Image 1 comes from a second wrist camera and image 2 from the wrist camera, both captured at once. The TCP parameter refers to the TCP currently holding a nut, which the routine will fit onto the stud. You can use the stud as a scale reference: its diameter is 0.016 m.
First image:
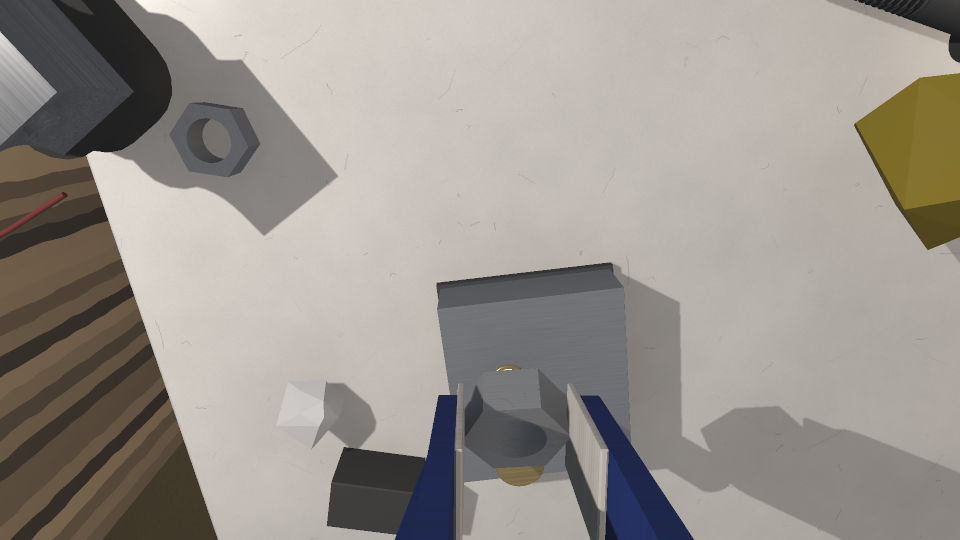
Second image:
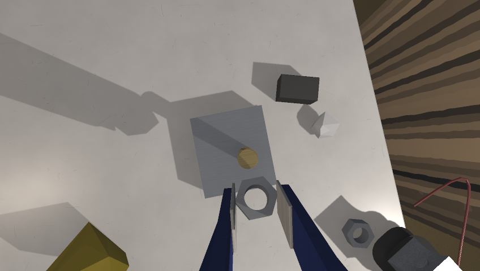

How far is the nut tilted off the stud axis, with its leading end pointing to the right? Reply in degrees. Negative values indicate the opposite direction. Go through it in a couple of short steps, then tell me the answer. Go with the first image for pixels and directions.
Leading end at [514, 399]
10 mm back along its center line: [515, 428]
If it were straight, that would be at [516, 418]
The difference has a component of 2.8 px to the left
At about 3.69 px/mm, that's 2.8 / 3.69 = 0.8 mm
Its rear end leans asin(0.8 / 10) = 5° that way, so its leading end points to the right
=> 5

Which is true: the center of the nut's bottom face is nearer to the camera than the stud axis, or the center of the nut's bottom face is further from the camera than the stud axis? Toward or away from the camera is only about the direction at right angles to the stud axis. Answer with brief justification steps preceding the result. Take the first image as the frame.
Leading end at [514, 399], stud at [520, 466]
Gap along the axis ≈ 8.4 mm
Pushed straight on, it lands at [512, 384]
Its miss has a component of 82.2 px nearer to the camera
Scale that way ≈ 2.83 px/mm
Offset = 82.2 / 2.83 = 29.0 mm
=> nearer

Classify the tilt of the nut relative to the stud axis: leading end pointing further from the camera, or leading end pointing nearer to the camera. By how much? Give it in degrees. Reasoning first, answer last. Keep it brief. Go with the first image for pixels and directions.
If it were straight, the nut would be seen about 30° from end-on
It's seen about 51° from end-on
Its rear end leans 51 - 30 = 21° further from the camera, so its leading end points nearer to the camera
=> 21 degrees nearer
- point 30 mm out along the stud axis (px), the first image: [529, 537]
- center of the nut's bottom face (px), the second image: [255, 199]
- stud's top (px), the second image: [247, 158]
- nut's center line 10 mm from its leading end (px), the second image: [256, 197]
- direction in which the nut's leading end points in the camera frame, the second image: [-0.01, 0.38, 0.92]
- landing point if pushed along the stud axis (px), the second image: [254, 196]

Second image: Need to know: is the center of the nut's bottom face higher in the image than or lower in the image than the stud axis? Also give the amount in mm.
28.6 mm lower

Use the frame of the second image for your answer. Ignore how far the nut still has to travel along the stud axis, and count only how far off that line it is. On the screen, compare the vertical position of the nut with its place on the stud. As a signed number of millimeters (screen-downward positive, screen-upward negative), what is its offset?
+28.6 mm

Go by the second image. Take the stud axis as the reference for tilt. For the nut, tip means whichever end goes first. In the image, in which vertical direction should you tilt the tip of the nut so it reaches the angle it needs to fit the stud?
Up

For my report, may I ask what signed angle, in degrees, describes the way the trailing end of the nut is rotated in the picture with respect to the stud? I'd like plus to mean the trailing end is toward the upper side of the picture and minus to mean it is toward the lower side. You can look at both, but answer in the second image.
+21°
